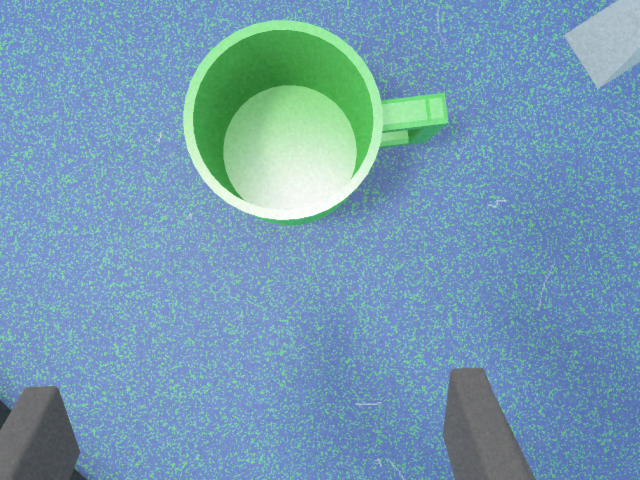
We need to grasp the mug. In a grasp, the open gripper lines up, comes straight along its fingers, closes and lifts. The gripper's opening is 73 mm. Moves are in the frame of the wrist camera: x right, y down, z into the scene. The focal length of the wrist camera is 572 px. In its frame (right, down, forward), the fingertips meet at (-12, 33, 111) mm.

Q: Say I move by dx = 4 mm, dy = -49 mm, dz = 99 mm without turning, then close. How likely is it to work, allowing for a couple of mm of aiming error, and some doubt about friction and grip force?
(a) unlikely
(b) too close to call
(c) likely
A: a

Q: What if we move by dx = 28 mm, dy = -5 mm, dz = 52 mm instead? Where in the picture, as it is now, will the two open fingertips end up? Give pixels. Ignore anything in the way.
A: (248, 345) and (502, 334)
